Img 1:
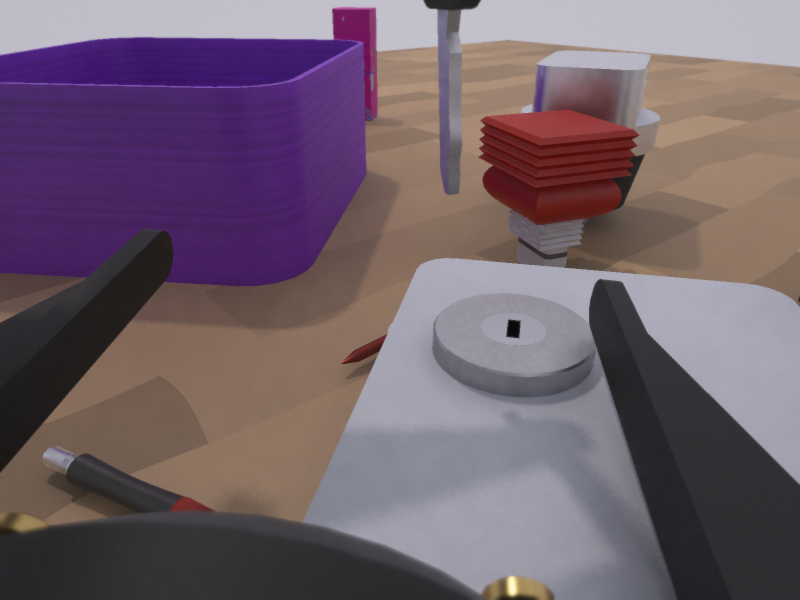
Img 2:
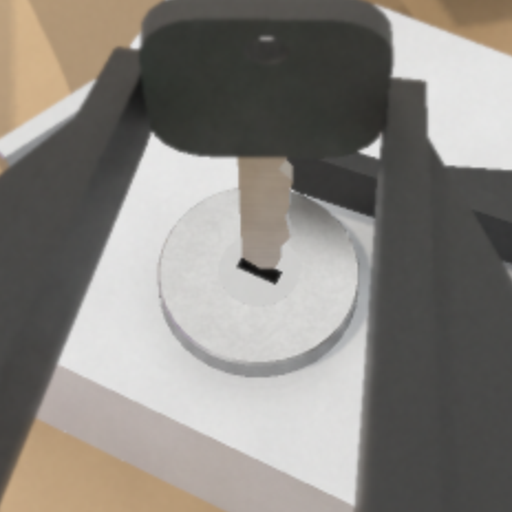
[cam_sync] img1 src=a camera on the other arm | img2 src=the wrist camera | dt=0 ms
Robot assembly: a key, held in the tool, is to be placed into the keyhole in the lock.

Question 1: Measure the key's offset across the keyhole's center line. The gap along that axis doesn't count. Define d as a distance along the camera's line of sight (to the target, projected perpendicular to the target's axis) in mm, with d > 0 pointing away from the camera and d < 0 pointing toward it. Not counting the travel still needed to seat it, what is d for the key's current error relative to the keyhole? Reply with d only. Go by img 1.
-5.8
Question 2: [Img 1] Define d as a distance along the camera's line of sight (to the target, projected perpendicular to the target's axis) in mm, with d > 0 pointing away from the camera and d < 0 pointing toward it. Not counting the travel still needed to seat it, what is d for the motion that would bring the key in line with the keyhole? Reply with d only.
5.8
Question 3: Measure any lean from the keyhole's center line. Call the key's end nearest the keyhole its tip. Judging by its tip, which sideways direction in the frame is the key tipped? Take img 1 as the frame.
Right
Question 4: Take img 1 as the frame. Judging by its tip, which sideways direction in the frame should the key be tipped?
Left
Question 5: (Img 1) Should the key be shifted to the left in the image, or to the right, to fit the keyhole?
It should be shifted to the right.
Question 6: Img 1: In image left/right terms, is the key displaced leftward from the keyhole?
Yes
